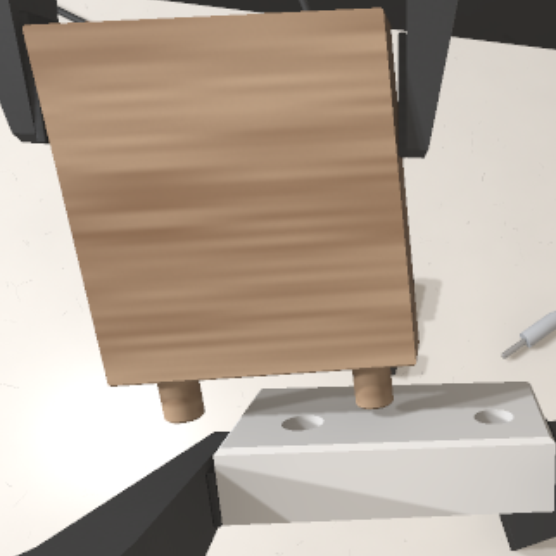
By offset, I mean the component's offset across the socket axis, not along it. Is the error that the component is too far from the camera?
Yes
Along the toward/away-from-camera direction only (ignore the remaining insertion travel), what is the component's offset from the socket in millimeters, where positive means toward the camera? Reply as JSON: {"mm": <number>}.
{"mm": -7.5}
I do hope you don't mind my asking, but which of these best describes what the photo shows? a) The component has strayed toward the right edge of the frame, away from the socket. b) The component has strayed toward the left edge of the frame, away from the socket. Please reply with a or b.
b
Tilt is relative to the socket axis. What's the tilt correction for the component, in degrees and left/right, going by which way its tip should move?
3° left
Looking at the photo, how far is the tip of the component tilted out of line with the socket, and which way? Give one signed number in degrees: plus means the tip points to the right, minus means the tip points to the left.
3°
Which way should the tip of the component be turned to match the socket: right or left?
Left
